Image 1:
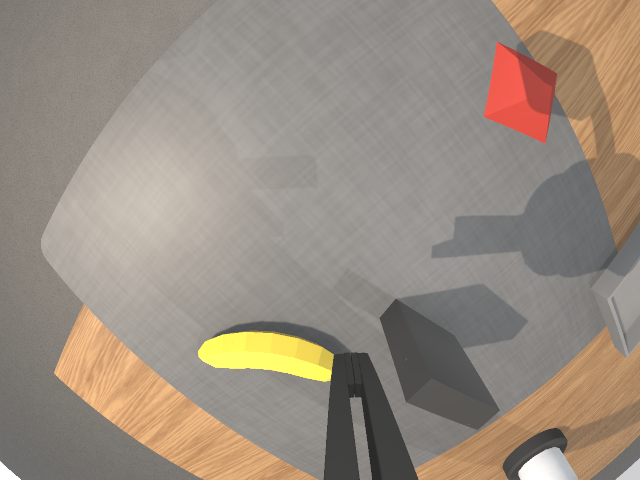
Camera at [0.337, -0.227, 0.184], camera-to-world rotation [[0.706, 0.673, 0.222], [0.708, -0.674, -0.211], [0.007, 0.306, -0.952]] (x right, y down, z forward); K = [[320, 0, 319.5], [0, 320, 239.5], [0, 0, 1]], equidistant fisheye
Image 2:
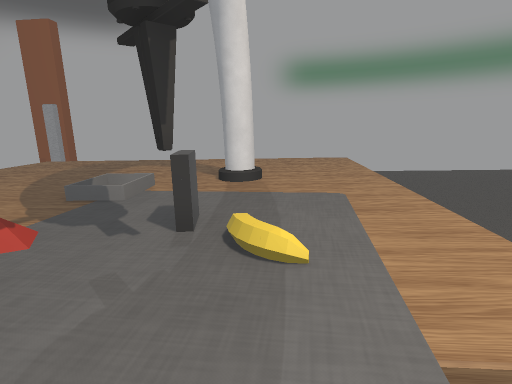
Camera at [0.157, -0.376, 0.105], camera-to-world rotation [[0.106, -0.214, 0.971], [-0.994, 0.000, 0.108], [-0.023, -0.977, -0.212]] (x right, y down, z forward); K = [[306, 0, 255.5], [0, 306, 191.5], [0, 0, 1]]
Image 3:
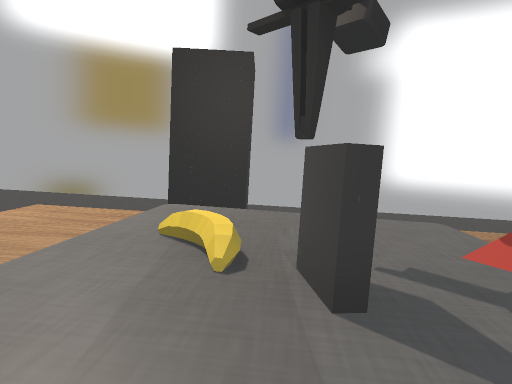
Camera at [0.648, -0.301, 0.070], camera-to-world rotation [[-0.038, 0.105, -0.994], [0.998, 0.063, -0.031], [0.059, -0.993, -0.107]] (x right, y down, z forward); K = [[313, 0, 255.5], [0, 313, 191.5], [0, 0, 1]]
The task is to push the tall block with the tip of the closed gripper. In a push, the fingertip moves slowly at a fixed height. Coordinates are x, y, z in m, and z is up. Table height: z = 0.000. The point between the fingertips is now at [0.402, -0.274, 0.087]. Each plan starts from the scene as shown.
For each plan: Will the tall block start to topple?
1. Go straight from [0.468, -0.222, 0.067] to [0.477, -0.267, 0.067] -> Yes.
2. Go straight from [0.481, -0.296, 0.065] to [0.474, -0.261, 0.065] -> Yes.
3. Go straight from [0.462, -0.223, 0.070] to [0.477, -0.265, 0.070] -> Yes.
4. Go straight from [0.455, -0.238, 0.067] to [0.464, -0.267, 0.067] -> Yes.
